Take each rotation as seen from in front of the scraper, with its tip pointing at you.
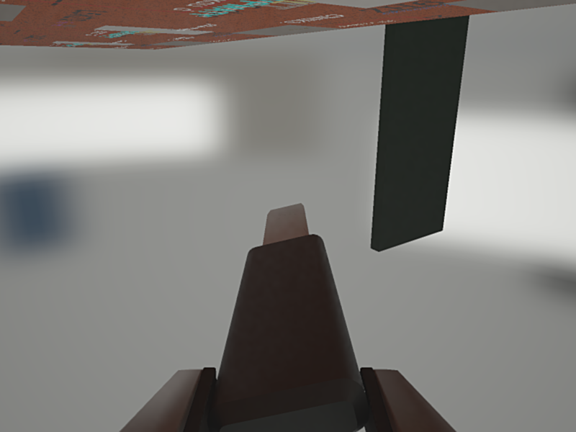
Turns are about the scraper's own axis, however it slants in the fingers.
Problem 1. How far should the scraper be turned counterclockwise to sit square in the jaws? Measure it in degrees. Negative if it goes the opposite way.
+13

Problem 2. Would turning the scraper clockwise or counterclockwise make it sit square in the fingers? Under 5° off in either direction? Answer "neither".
counterclockwise
